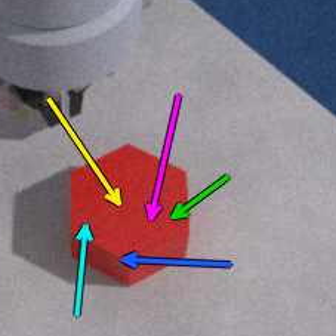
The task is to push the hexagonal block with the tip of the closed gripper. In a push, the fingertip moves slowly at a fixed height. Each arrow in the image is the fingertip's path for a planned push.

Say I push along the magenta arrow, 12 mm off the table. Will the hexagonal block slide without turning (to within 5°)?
No.
